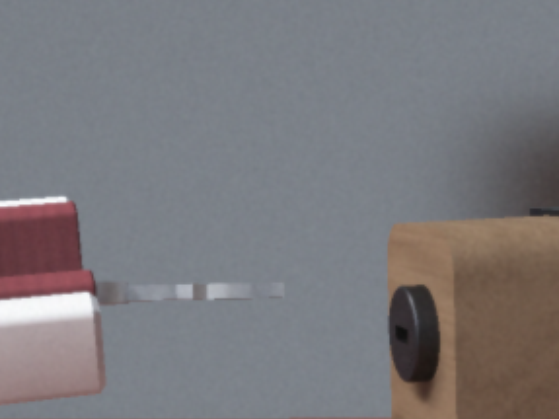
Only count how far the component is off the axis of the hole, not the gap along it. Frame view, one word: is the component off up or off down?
up

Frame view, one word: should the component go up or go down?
down

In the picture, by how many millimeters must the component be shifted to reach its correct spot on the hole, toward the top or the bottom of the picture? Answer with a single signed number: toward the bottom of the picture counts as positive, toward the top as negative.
+9.9 mm

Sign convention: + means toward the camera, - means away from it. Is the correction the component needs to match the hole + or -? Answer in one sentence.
The correction is -.

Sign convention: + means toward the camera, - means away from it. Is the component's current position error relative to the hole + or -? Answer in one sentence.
The error is +.

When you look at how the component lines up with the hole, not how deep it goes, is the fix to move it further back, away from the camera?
Yes

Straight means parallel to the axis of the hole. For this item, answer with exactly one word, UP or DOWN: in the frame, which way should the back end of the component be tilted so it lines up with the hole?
DOWN
